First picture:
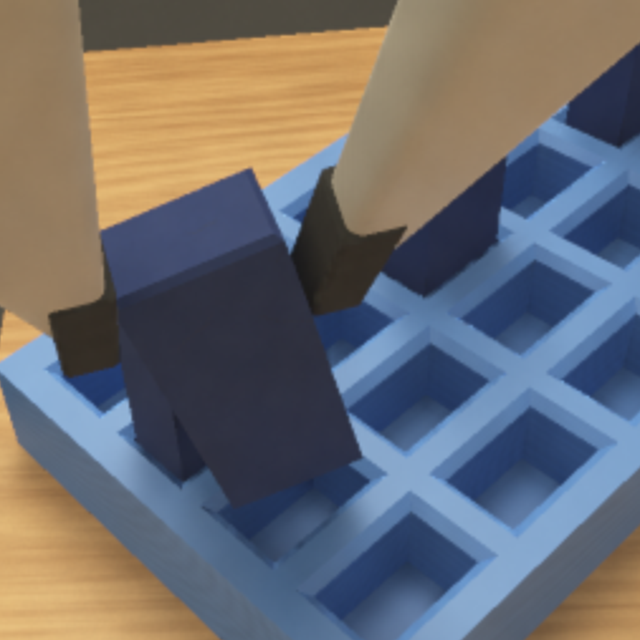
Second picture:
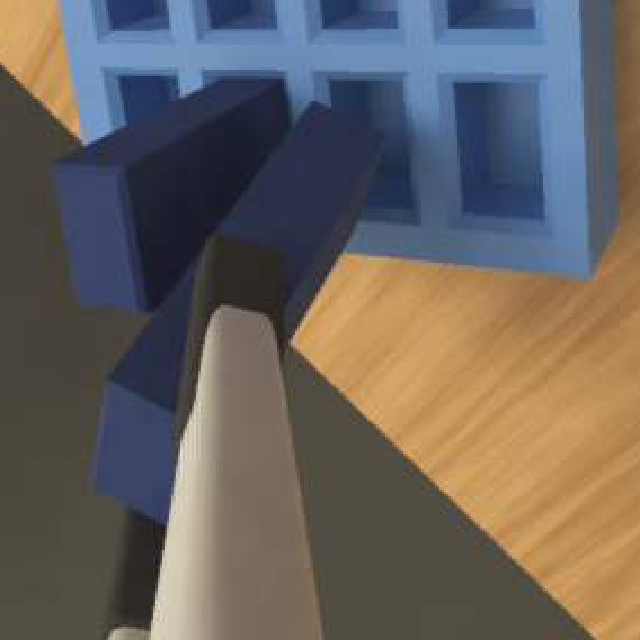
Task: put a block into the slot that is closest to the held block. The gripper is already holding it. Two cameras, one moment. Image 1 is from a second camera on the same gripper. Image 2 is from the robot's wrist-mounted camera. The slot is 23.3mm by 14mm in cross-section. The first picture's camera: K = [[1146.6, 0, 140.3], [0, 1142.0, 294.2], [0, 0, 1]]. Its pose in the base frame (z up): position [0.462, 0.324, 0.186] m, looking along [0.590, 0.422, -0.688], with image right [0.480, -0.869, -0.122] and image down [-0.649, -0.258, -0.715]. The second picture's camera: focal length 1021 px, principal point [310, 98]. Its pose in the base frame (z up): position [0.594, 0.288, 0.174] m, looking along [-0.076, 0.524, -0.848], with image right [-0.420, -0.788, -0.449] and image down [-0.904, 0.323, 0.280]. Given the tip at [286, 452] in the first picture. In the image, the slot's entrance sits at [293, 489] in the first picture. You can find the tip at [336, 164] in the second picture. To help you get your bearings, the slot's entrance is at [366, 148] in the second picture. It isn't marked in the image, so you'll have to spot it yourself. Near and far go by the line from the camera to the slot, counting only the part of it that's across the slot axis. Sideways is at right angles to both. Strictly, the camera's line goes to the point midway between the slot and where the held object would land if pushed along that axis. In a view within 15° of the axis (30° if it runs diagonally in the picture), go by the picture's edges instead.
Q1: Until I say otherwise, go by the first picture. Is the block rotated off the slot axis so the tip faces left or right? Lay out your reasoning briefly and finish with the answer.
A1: Tip at [286, 452]
50 mm back along its center line: [207, 287]
If it were straight, that would be at [273, 226]
The difference has a component of 68.0 px left
At about 7.48 px/mm, that's 68.0 / 7.48 = 9.1 mm
Its tail end leans asin(9.1 / 50) = 10° that way, so its tip points right
Final answer: Right
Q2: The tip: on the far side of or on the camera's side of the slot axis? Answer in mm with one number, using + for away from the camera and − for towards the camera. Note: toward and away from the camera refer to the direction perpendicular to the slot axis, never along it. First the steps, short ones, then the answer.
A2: The first picture: tip at [286, 452], slot at [293, 489]
The second picture: tip at [336, 164], slot at [366, 148]
Let g be the gap along the axis, d the offset away from the first picture's camera, and s the offset to the right in the first picture
s ≈ -0.9 mm
In the first picture it looks 6.1 mm out along the axis: 0.59 g + 0.81 d = 6.1
In the second picture it looks -1.0 mm across the axis (down is positive): -0.99 d - 0.17 s = -1.0
Solving: g = 8.7 mm, d = 1.2 mm
Final answer: +1.2
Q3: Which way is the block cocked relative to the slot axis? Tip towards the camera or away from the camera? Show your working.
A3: Tip at [286, 452]
50 mm back along its center line: [207, 287]
If it were straight, that would be at [273, 226]
The difference has a component of 48.1 px towards the camera
At about 5.0 px/mm, that's 48.1 / 5.0 = 9.6 mm
Its tail end leans asin(9.6 / 50) = 11° that way, so its tip points away from the camera
Final answer: Away
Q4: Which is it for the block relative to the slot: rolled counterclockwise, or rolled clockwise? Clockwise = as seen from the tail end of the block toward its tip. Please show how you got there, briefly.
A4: Across its tip, its midline runs from [229, 475] to [344, 429]
Matched to the slot, that would run from [243, 497] to [327, 409]
So it's rolled about 27° clockwise
Final answer: Clockwise
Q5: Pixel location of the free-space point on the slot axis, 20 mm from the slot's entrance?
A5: [290, 414]
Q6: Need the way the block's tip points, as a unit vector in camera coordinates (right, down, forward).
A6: [0.31, 0.55, 0.78]
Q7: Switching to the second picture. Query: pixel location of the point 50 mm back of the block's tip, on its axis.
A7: [191, 388]
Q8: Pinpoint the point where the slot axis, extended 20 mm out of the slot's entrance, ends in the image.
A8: [314, 189]
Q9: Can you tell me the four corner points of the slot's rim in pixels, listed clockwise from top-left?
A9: [322, 82], [398, 83], [410, 214], [336, 208]
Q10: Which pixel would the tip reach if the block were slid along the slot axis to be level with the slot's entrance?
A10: [358, 147]
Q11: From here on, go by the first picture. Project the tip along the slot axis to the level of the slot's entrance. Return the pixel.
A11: [288, 484]
